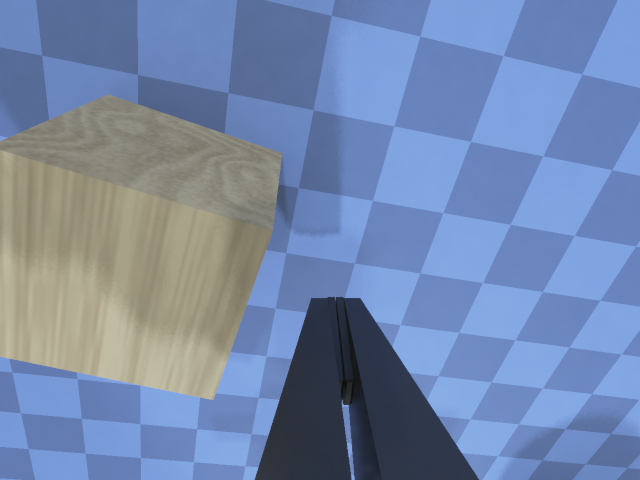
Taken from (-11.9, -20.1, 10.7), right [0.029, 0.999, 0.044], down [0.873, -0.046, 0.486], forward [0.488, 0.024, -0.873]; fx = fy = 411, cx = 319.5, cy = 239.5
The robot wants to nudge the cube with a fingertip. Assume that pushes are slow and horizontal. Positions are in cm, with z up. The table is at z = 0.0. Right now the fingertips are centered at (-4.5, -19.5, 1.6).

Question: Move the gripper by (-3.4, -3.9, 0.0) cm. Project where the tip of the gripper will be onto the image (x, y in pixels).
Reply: (170, 205)

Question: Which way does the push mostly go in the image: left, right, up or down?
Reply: left

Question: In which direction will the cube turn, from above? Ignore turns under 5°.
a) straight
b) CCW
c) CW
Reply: b
